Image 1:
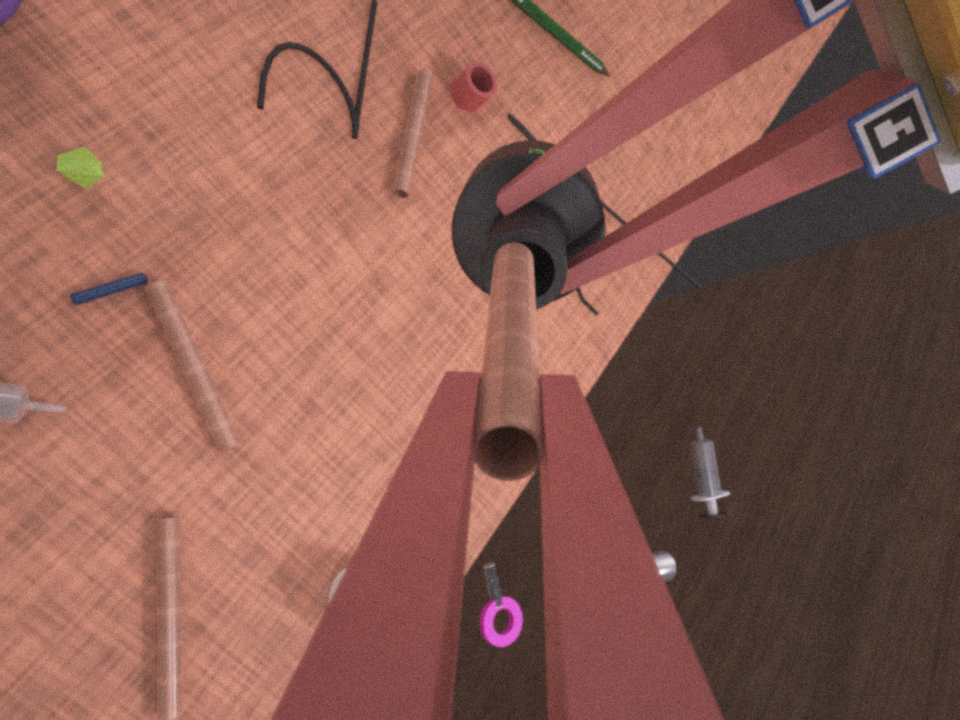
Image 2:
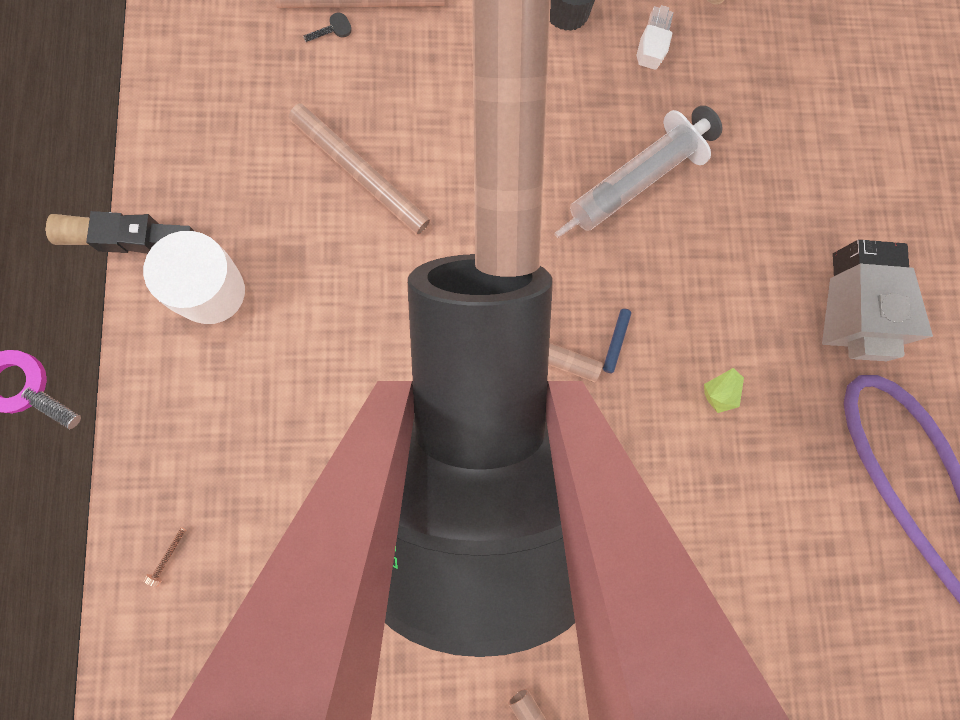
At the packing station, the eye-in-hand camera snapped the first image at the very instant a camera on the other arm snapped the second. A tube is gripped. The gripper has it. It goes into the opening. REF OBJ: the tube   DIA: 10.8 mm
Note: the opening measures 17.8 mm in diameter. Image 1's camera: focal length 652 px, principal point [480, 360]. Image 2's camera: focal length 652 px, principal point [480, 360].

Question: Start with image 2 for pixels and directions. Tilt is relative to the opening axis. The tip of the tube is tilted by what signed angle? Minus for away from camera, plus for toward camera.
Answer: -3°
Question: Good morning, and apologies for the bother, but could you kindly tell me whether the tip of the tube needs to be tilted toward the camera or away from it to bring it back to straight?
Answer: Toward
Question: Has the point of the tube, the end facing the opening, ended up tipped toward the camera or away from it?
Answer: Away from it
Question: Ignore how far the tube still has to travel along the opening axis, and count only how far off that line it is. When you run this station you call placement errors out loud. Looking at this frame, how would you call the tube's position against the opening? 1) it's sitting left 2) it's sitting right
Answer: 2
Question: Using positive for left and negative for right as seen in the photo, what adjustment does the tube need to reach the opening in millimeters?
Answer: +4.6 mm
